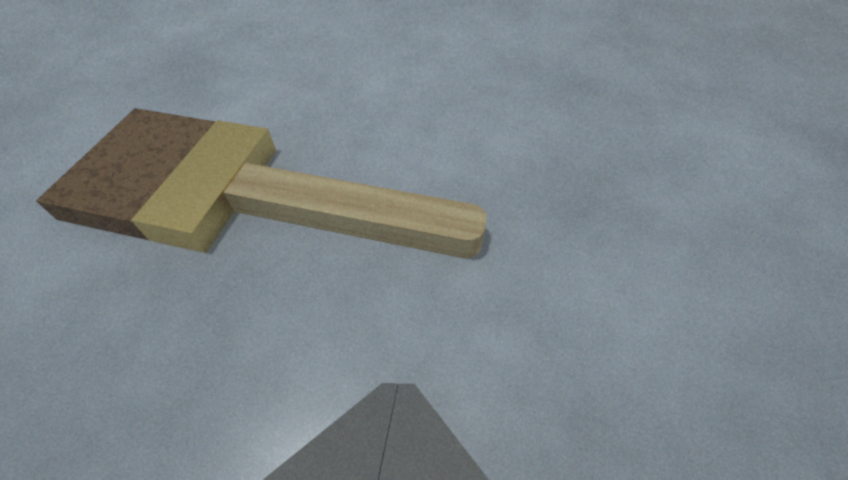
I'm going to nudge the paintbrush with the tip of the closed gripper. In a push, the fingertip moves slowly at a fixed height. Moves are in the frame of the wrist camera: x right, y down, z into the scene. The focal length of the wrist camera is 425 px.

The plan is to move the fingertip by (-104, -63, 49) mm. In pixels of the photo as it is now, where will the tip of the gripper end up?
(155, 196)

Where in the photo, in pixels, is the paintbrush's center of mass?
(228, 184)

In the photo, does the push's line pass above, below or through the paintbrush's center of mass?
Below it

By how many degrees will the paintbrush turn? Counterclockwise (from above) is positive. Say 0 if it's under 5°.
-20
